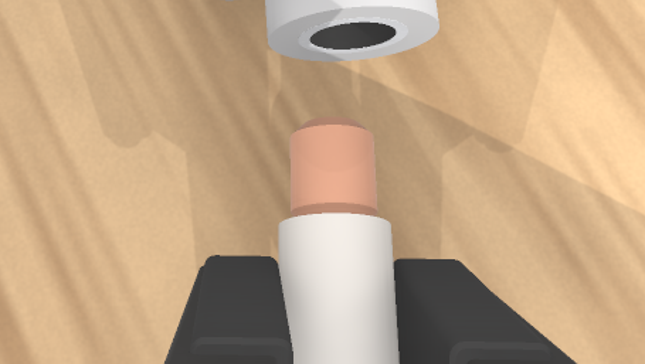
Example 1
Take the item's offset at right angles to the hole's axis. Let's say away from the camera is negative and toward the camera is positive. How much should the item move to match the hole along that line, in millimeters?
+4 mm
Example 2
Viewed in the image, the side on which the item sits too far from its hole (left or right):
Left
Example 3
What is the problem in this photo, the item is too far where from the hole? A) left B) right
A
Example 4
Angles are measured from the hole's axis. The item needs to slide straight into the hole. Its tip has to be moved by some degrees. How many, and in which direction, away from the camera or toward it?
7 degrees, toward the camera.
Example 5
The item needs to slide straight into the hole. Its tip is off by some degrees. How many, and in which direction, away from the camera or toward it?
7 degrees, away from the camera.
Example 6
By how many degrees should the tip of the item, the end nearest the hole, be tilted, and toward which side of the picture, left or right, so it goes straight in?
3° to the left
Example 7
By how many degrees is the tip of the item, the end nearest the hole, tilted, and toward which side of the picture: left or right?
3° to the right
